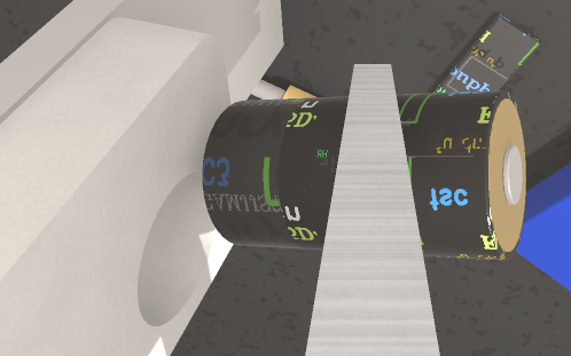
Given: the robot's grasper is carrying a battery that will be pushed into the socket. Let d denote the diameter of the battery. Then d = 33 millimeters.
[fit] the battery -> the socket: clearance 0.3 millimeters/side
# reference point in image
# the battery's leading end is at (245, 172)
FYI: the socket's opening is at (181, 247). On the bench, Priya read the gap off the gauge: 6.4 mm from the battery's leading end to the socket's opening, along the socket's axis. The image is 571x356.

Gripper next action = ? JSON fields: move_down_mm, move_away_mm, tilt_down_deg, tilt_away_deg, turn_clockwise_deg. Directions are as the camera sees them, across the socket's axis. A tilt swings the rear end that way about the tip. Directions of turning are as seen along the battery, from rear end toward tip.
{"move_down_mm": 19.4, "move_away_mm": -8.2, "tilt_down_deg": 10, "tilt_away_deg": 15, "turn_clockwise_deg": 0}

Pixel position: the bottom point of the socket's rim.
(157, 326)

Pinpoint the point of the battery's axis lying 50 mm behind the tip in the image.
(455, 174)

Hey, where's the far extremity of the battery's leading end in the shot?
(282, 182)

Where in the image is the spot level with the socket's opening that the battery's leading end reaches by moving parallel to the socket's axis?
(220, 166)
